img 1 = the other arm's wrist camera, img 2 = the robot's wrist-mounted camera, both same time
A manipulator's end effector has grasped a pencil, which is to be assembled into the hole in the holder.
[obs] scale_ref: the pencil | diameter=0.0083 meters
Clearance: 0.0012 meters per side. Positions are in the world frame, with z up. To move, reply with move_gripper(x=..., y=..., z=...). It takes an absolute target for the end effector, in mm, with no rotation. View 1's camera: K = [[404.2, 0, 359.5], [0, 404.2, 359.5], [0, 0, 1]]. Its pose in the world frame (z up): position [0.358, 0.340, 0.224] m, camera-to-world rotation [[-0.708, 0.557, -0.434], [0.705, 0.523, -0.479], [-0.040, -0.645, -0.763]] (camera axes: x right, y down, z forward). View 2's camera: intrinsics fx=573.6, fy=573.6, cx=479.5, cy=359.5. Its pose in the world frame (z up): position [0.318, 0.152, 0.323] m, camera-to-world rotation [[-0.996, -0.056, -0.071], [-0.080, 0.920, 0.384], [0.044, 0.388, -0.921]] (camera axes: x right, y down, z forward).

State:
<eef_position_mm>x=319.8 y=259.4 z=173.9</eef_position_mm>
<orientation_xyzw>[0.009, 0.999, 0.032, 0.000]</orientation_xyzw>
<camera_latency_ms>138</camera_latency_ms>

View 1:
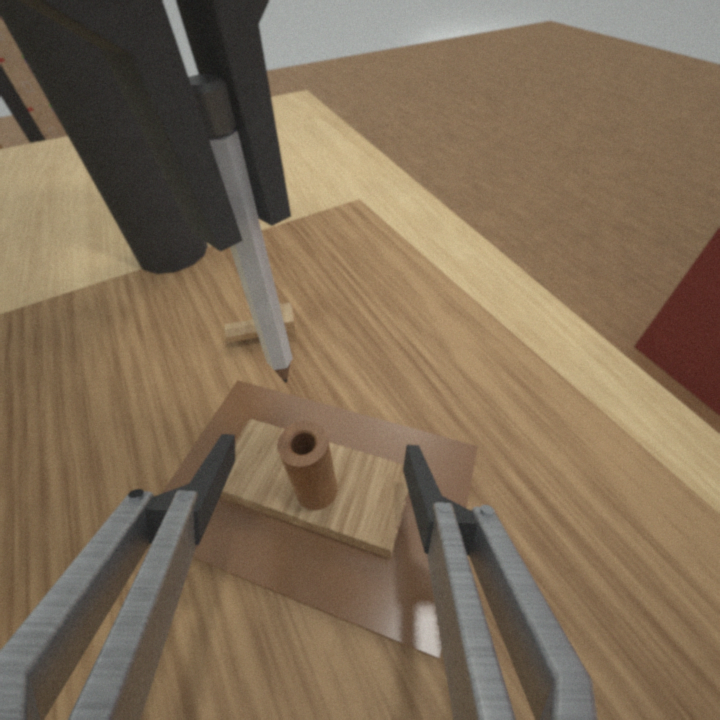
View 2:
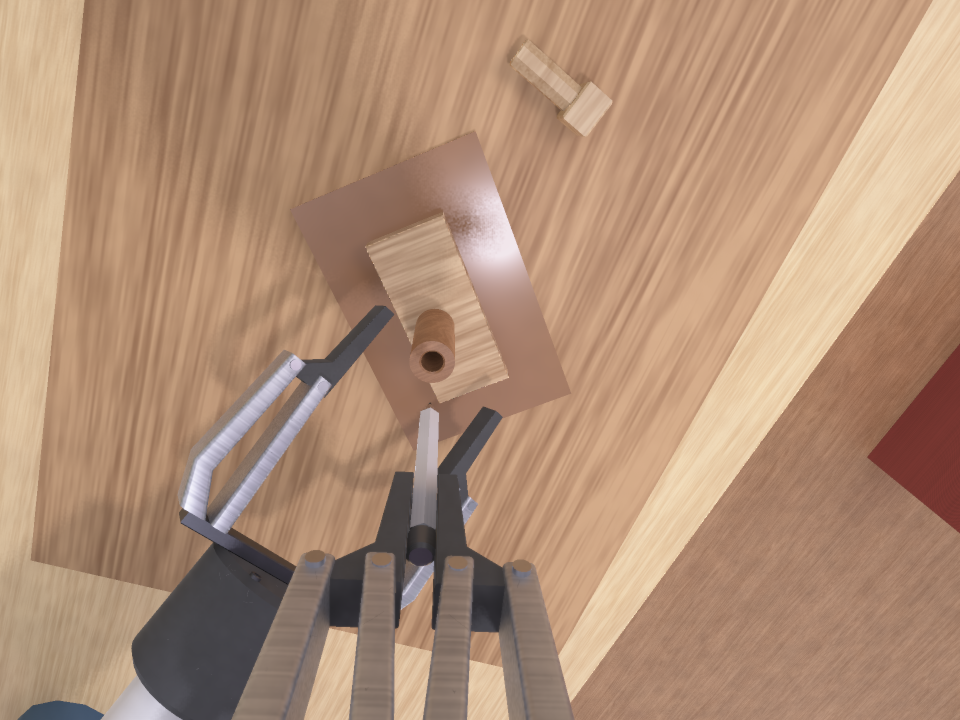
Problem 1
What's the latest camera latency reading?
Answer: 138 ms
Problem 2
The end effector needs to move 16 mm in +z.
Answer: move_gripper(x=319.8, y=259.4, z=189.9)
